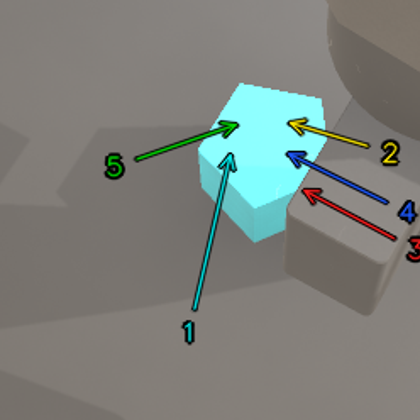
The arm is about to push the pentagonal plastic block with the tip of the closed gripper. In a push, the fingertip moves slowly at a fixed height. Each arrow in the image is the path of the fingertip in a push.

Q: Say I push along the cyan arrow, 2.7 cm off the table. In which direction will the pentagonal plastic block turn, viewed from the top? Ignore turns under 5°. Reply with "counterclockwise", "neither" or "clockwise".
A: clockwise
